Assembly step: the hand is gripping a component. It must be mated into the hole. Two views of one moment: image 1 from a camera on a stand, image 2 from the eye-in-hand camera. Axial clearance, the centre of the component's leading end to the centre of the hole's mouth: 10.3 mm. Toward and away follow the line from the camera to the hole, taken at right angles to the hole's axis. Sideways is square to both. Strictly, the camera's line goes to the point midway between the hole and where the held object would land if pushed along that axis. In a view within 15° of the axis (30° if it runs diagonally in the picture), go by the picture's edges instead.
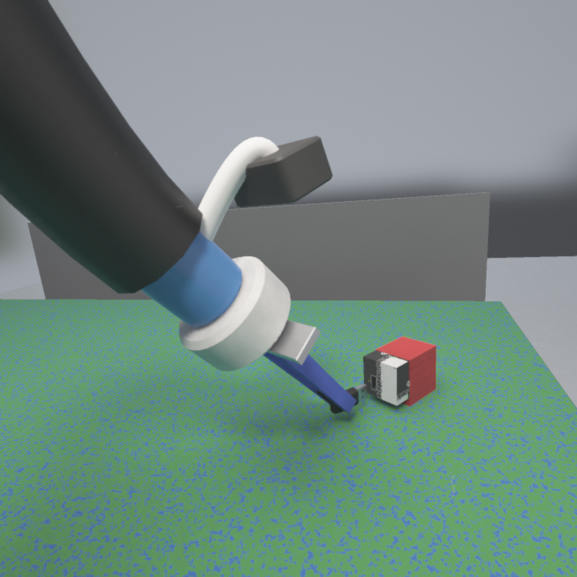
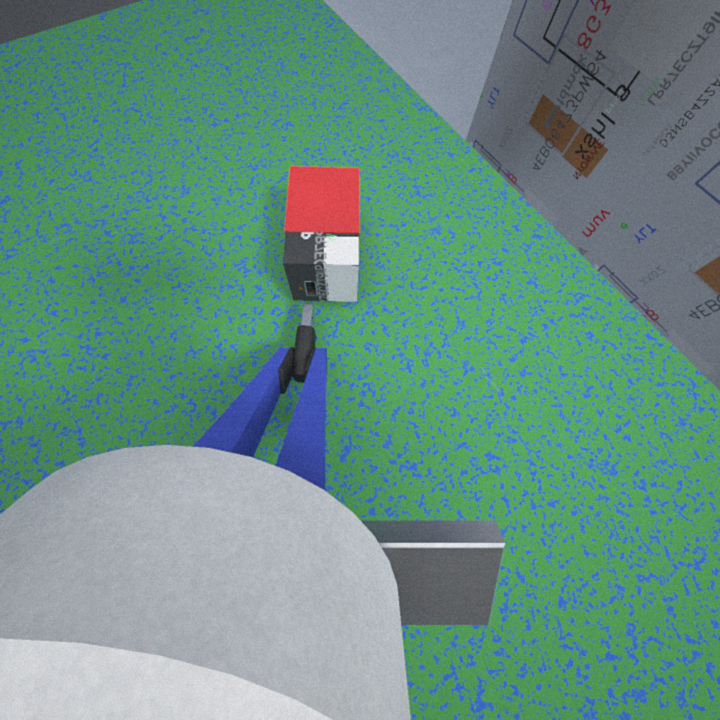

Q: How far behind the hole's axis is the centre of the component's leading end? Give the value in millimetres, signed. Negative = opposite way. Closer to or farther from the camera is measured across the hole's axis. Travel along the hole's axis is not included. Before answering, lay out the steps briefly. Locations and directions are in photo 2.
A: Photo 2: leading end at [309, 310], hole at [311, 288]
Photo 1: leading end at [365, 390], hole at [373, 382]
Let g be the gap along the axis, d the offset away from photo 2's camera, and s the offset to the right in photo 2
s ≈ -0.1 mm
In photo 2 it looks 10.6 mm out along the axis: 0.86 g + 0.51 d = 10.6
In photo 1 it looks 2.3 mm across the axis (down is positive): 0.69 d + 0.73 s = 2.3
Solving: g = 10.3 mm, d = 3.4 mm
Answer: 3.4

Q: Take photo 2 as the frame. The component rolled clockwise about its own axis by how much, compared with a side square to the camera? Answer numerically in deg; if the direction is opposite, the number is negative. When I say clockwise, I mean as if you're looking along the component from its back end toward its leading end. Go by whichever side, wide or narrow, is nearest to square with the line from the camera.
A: -11

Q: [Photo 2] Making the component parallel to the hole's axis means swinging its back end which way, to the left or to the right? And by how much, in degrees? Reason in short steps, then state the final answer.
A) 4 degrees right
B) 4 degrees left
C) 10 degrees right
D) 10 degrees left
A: Leading end at [309, 310]
30 mm back along its center line: [302, 365]
If it were straight, that would be at [306, 366]
The difference has a component of 4.2 px to the left
At about 2.14 px/mm, that's 4.2 / 2.14 = 2.0 mm
Its back end leans asin(2.0 / 30) = 4° that way, so its leading end points to the right
Answer: A

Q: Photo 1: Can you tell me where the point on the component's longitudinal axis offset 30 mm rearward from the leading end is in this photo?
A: [338, 403]

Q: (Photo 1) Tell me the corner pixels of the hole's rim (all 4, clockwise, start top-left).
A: [371, 375], [375, 377], [376, 390], [371, 388]

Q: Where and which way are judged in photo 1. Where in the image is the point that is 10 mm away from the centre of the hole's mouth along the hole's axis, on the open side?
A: [366, 387]

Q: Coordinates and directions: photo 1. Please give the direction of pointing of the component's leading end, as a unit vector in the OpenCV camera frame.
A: [0.80, -0.19, 0.57]

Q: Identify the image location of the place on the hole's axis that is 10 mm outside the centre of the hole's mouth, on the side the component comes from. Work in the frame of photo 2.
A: [310, 306]

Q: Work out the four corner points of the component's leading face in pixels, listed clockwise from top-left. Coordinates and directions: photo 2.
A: [303, 303], [312, 304], [315, 316], [307, 315]

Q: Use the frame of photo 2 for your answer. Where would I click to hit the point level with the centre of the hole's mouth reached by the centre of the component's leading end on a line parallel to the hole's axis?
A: [310, 292]

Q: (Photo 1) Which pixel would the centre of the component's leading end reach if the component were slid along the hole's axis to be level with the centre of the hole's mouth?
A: [373, 386]

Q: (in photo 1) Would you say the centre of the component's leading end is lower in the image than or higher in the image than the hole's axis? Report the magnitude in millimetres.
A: Lower, 2.3 mm

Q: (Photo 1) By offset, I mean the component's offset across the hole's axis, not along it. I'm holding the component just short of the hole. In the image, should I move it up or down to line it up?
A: up
